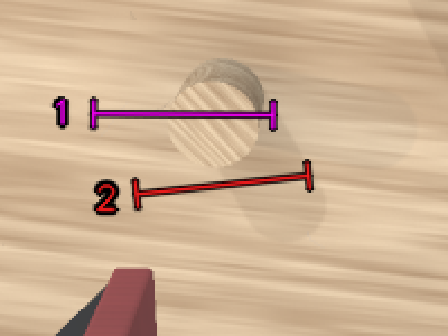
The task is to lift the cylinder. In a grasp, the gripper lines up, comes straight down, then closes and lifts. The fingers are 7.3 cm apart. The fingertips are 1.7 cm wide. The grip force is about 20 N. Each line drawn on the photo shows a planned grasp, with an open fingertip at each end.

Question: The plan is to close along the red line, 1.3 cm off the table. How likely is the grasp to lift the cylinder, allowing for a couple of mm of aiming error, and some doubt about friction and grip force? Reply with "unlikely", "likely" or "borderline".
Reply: unlikely
